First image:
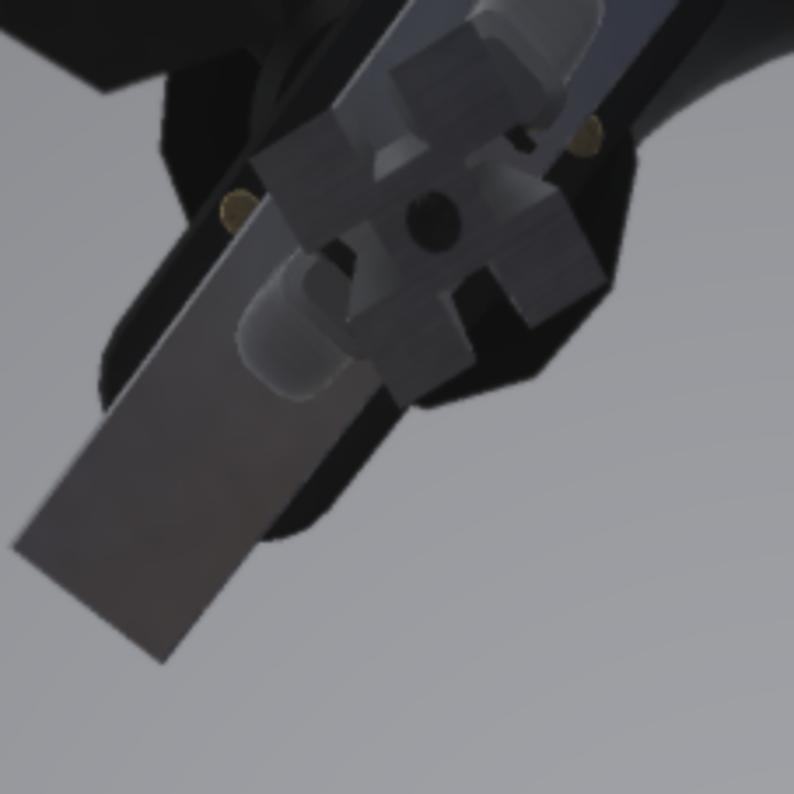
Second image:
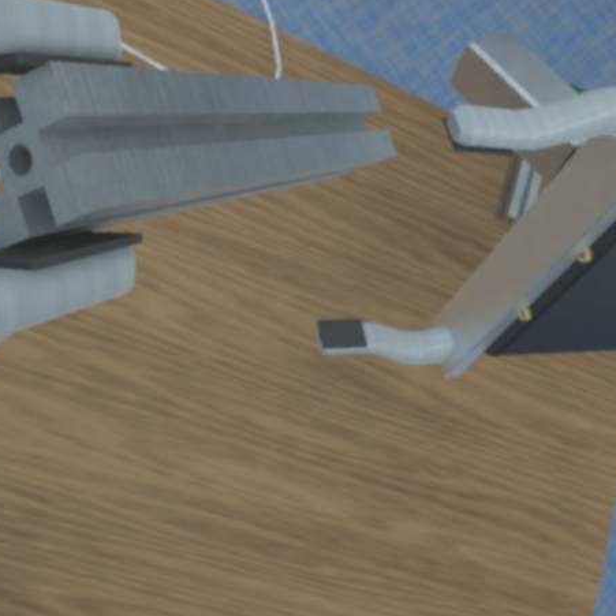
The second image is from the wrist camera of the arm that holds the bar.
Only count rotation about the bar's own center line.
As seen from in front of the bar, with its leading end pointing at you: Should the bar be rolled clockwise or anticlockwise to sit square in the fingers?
anticlockwise

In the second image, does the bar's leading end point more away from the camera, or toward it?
away
